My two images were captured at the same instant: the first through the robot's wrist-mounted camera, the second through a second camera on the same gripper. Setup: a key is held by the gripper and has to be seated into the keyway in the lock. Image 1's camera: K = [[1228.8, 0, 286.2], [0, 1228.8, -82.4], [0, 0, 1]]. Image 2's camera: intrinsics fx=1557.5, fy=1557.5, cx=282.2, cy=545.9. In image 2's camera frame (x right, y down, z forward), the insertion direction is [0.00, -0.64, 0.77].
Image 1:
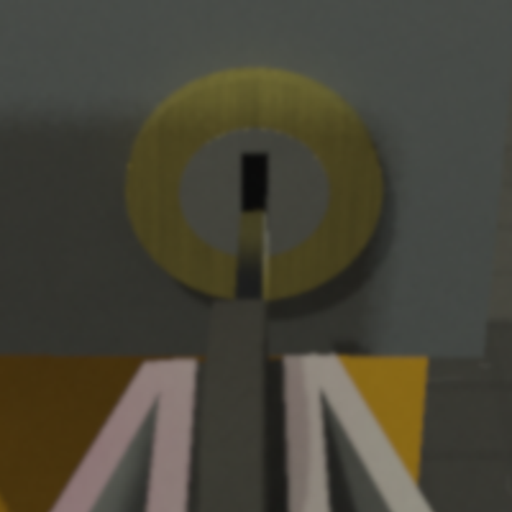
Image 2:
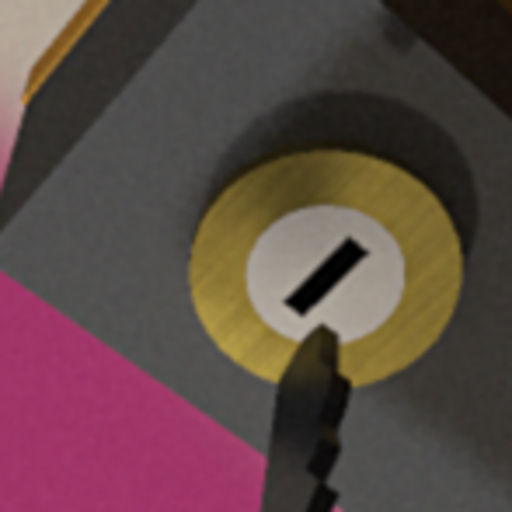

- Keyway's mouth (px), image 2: (325, 277)
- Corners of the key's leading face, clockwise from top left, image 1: (242, 230), (266, 229), (267, 256), (243, 257)
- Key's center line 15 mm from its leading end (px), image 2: (307, 454)
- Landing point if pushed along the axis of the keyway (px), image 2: (319, 282)
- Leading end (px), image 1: (255, 243)
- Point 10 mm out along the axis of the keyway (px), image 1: (254, 254)
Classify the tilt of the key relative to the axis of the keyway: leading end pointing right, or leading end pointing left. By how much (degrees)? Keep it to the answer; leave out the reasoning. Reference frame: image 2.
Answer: Right, 6°
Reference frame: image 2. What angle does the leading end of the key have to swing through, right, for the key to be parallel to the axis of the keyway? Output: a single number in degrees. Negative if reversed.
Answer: -6
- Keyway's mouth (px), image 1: (254, 193)
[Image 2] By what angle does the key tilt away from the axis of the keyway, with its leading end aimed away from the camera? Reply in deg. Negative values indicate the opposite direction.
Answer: -8
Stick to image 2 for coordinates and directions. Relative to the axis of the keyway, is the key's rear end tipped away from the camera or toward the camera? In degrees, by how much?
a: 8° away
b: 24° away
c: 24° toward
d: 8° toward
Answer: a
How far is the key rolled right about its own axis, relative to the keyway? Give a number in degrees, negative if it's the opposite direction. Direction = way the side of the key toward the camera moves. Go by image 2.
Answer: -3
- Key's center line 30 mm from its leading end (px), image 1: (246, 440)
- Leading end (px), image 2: (321, 337)
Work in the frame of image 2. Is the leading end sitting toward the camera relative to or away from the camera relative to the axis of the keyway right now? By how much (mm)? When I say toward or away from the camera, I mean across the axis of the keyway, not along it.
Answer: Away, 1 mm
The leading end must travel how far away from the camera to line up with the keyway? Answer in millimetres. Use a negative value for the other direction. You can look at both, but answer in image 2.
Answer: -1
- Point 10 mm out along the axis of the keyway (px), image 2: (327, 334)
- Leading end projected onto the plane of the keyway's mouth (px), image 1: (255, 186)
